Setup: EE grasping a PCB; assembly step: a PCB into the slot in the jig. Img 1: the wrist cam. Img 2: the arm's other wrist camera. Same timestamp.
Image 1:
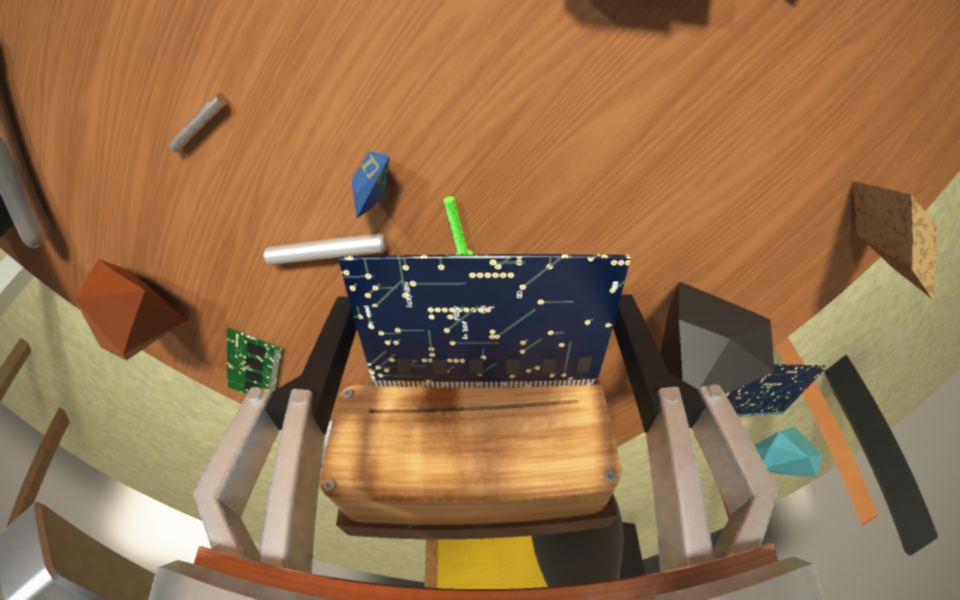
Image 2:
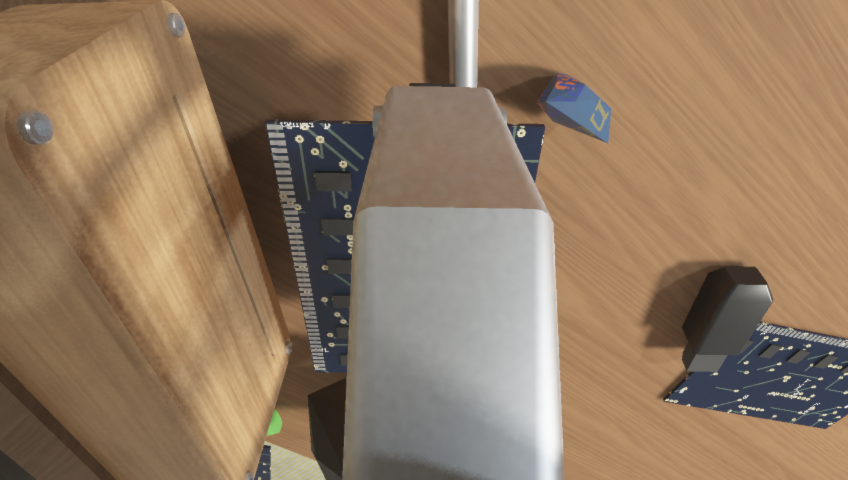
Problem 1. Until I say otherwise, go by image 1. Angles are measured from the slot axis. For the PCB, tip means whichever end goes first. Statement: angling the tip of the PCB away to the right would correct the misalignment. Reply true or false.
true
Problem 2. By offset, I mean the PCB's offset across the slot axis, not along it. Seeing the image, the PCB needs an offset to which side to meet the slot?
The left
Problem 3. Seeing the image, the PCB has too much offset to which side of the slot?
The right
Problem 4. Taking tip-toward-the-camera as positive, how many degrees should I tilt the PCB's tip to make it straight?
-2 degrees
